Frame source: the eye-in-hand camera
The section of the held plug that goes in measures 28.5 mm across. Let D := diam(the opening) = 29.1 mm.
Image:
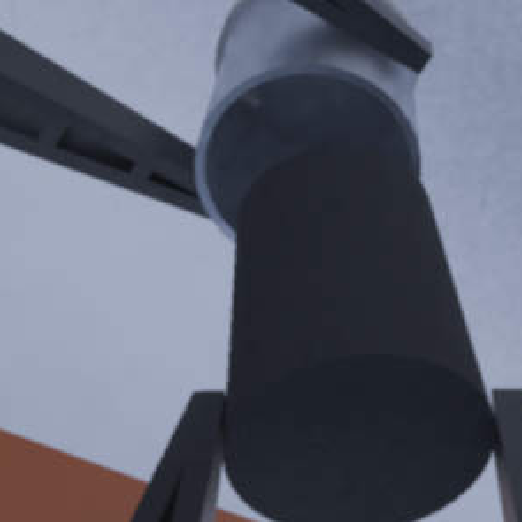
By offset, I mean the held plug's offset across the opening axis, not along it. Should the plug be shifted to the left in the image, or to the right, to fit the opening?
It should be shifted to the left.
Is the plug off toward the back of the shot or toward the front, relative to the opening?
Toward the back
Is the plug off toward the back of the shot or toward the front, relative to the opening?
Toward the back
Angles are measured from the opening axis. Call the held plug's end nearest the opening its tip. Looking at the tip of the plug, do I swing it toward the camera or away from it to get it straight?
Away
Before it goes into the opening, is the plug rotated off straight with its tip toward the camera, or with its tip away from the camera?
It's rotated with its tip toward the camera.
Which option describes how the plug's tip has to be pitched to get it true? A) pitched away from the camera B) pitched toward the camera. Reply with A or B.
A
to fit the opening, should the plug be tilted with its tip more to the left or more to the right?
right
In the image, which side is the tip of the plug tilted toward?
Left
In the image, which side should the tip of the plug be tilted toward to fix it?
Right
